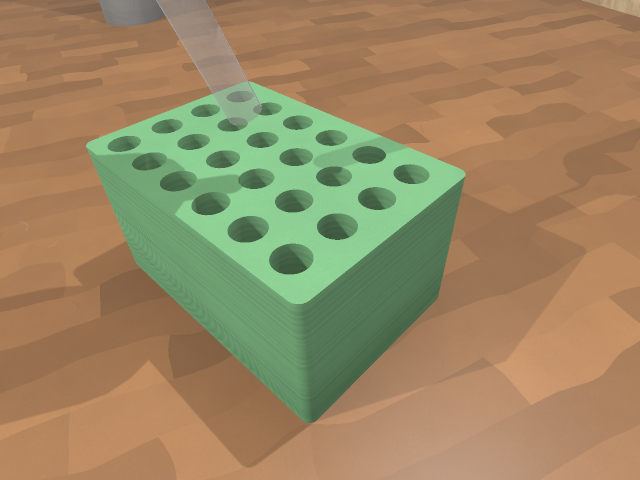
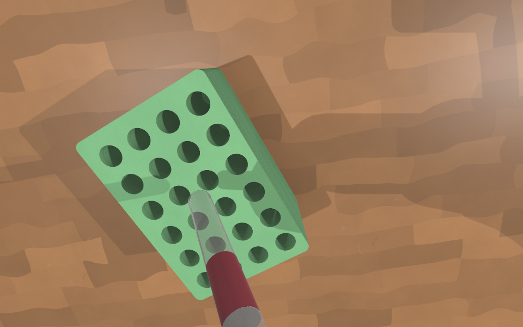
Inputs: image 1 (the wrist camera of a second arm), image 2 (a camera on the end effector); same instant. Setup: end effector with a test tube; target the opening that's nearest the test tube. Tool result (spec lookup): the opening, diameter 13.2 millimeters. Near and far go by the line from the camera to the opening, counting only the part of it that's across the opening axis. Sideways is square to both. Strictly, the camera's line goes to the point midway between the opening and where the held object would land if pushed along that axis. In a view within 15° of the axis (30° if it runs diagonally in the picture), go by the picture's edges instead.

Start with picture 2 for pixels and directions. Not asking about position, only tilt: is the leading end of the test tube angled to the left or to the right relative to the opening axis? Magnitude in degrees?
20 degrees left

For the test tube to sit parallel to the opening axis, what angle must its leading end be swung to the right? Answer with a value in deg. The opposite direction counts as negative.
20

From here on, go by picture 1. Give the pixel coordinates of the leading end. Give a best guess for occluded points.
[246, 115]

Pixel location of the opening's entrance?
[256, 178]

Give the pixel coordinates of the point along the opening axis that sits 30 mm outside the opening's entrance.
[244, 100]

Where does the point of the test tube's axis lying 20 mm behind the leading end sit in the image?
[214, 59]

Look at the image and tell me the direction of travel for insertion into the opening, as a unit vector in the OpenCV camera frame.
[0.02, 0.74, 0.67]

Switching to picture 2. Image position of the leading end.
[199, 199]

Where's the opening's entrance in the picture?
[207, 180]

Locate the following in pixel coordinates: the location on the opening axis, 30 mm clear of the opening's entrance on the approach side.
[197, 203]

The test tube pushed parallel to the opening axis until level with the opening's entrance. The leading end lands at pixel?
[207, 181]

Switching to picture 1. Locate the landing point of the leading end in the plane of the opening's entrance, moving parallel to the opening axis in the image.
[256, 177]
